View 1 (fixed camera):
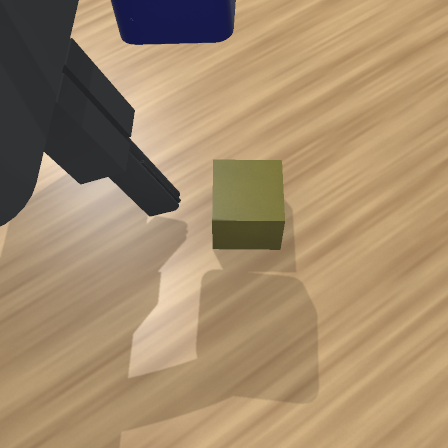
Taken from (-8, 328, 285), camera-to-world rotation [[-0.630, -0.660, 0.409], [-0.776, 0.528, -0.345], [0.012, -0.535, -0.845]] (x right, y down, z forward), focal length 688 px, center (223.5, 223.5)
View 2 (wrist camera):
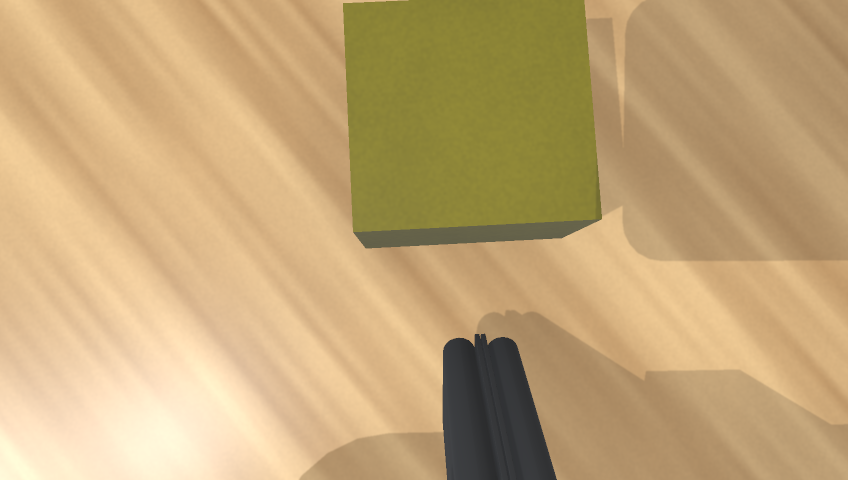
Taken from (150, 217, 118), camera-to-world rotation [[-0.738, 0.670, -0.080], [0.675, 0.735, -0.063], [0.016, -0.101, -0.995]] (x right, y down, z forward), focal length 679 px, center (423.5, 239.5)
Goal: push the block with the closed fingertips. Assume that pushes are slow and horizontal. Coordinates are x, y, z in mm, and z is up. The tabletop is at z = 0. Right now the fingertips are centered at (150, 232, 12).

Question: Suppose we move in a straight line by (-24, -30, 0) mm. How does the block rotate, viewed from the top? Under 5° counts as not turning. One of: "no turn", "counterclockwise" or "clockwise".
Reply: no turn

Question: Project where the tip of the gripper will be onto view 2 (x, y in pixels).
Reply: (463, 137)

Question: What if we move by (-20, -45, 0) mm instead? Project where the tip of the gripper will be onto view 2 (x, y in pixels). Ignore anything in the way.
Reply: (380, 89)

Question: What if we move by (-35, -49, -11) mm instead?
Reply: (428, 33)
